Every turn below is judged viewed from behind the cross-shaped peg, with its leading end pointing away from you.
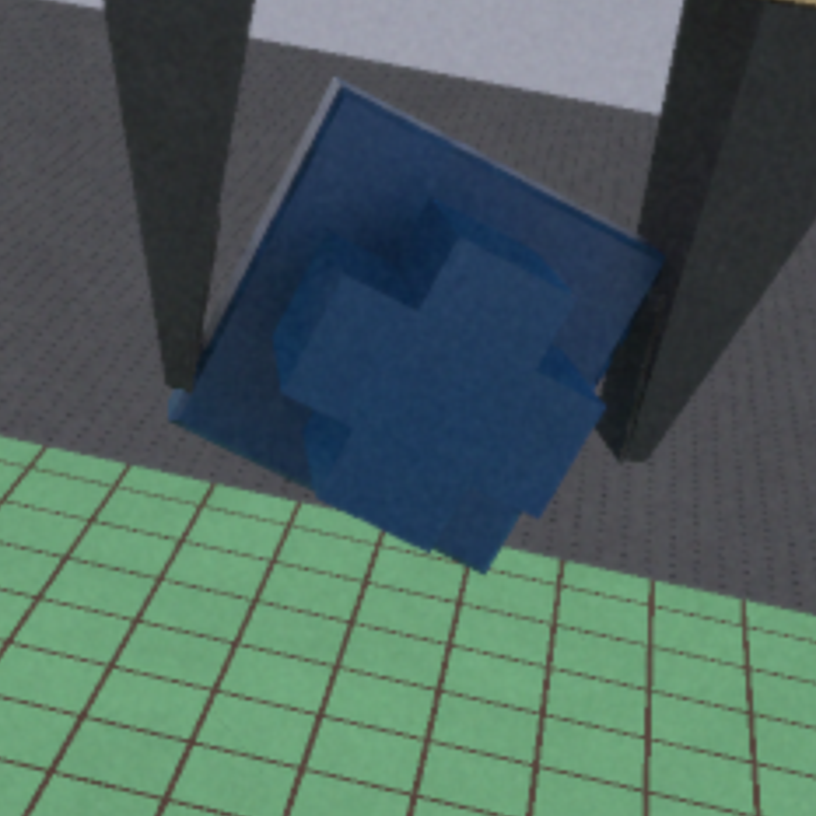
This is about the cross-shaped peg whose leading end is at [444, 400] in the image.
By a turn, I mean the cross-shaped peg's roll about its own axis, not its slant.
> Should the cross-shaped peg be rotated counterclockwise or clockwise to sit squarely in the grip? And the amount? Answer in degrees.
17.3° clockwise
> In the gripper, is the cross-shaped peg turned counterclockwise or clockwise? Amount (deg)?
17.3° counterclockwise
